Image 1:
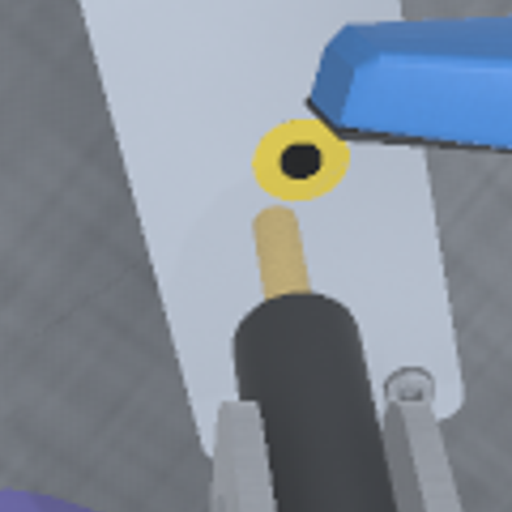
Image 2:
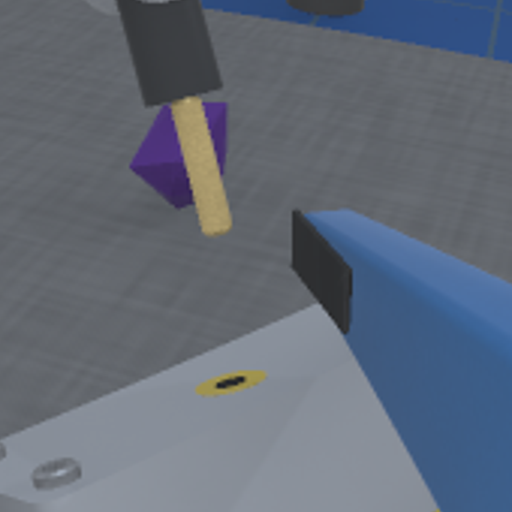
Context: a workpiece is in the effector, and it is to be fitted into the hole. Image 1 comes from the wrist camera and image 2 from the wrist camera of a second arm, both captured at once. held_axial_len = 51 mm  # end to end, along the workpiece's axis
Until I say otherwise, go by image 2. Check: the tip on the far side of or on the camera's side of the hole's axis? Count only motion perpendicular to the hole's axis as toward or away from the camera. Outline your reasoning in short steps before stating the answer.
Image 2: tip at [218, 233], hole at [230, 382]
Image 1: tip at [274, 220], hole at [300, 160]
Let g be the gap along the axis, d the offset away from image 2's camera, and s the offset to the right in image 2
s ≈ 2.9 mm
In image 2 it looks 18.8 mm out along the axis: 0.96 g + 0.26 d = 18.8
In image 1 it looks -3.3 mm across the axis (right is positive): -0.8 d + 0.6 s = -3.3
Solving: g = 17.9 mm, d = 6.3 mm
Answer: Far side
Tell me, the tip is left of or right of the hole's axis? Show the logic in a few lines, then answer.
Tip at [218, 233], hole at [230, 382]
Gap along the axis ≈ 17.8 mm
Pushed straight in, it lands at [249, 365]
Its miss has a component of 22.3 px right
Scale that way ≈ 7.74 px/mm
Offset = 22.3 / 7.74 = 2.9 mm
Answer: Right
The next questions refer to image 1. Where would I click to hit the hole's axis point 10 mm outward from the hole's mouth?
[312, 218]
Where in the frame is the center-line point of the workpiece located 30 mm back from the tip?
[312, 437]
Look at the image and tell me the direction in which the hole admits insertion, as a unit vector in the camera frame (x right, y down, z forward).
[0.00, -0.67, 0.75]
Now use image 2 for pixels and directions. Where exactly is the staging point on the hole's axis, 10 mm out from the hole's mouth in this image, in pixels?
[213, 307]
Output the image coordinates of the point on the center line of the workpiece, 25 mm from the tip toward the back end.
[169, 44]
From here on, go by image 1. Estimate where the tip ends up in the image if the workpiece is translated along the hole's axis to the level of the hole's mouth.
[256, 115]
